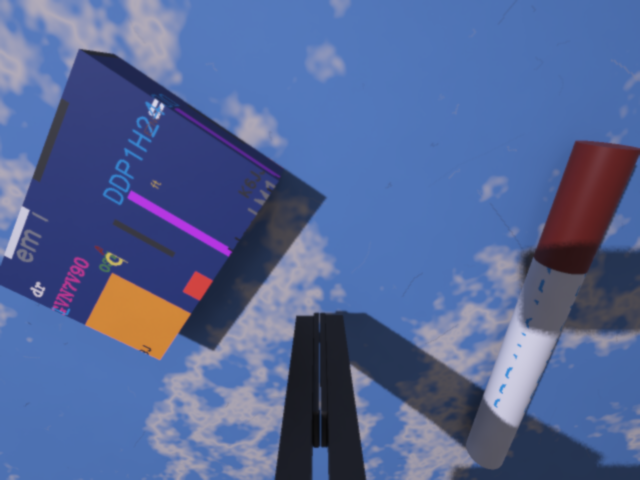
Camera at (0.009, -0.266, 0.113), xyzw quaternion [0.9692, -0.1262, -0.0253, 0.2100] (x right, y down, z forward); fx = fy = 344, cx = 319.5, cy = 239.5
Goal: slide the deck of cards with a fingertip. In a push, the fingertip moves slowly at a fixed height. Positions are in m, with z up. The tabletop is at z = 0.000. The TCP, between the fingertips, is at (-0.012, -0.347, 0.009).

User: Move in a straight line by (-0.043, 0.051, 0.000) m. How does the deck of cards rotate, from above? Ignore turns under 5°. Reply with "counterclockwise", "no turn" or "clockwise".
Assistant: no turn

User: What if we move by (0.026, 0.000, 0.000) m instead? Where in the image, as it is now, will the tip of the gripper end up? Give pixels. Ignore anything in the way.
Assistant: (388, 313)
